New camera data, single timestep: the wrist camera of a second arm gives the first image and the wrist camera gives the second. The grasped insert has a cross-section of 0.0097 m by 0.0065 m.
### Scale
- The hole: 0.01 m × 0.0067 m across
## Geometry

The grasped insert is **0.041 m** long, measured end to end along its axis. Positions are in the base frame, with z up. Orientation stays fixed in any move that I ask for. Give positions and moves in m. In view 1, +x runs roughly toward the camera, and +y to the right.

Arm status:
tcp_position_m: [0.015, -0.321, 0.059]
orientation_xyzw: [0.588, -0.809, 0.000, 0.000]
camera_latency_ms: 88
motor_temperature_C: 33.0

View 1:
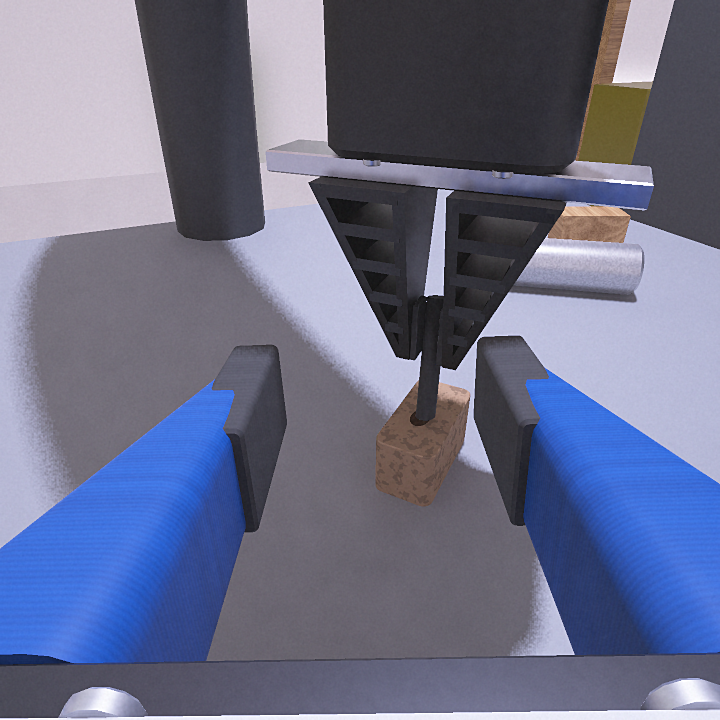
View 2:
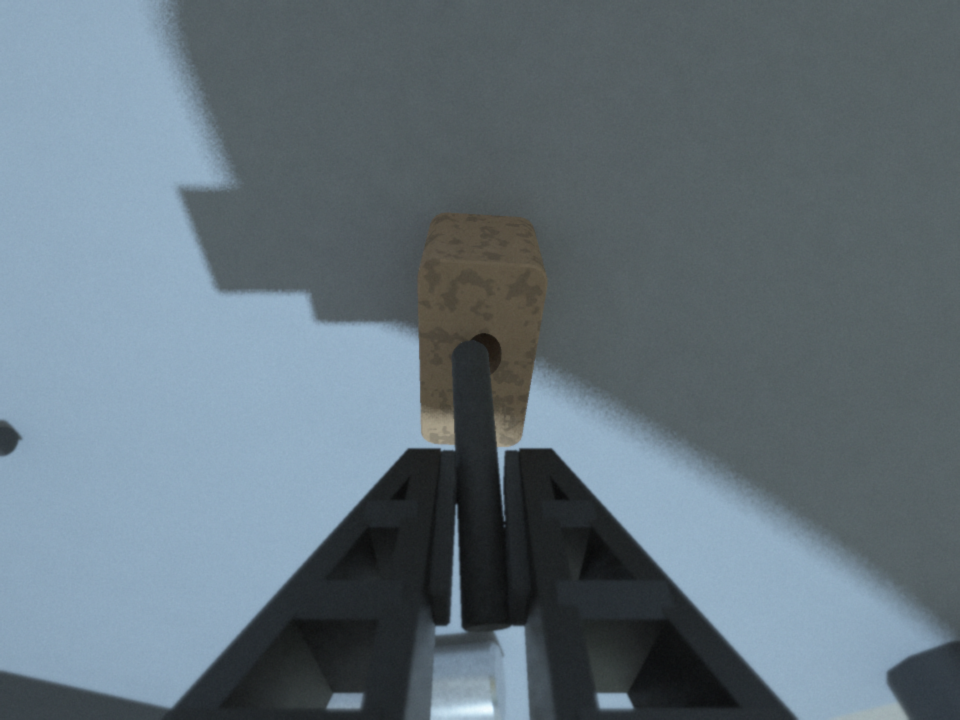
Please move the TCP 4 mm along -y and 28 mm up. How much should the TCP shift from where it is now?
[0.000, -0.004, 0.028]
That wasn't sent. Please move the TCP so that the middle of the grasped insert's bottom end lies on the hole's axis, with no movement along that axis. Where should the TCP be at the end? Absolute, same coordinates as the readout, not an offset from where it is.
[0.013, -0.323, 0.059]
